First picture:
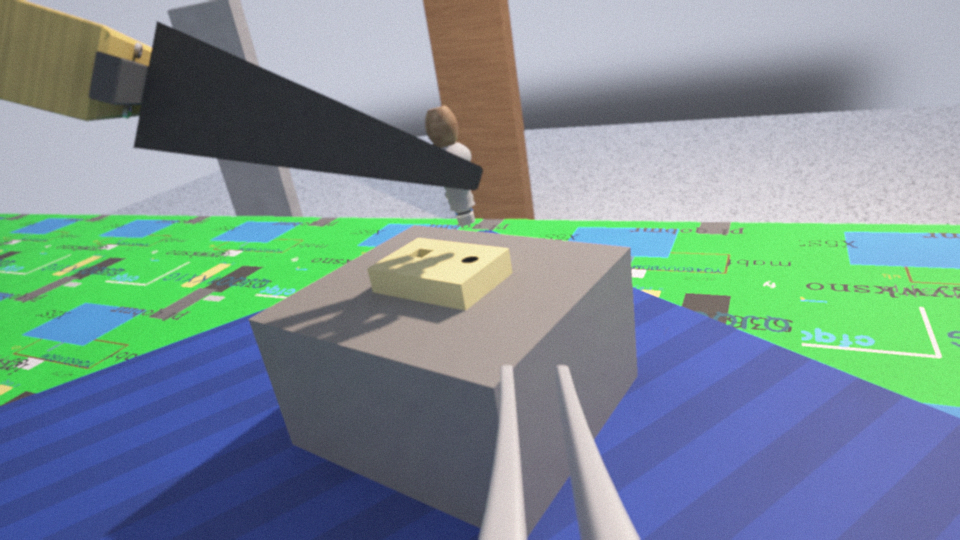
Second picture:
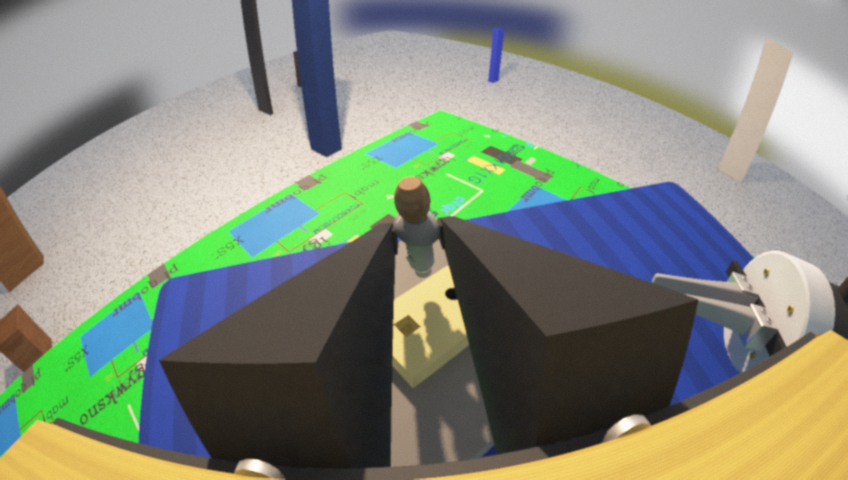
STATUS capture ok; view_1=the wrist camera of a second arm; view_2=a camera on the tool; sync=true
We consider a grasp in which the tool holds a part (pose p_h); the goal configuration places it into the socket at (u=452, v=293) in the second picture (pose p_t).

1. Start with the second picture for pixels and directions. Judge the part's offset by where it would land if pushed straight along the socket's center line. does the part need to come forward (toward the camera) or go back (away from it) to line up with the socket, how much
forward, 2.6 mm

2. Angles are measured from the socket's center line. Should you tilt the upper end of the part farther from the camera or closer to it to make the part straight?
farther

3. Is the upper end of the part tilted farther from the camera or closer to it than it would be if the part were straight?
closer

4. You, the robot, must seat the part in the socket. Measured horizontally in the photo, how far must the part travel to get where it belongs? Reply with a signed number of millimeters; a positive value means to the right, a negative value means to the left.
+14.3 mm

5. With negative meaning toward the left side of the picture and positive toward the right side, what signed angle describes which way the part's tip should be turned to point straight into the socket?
-6°
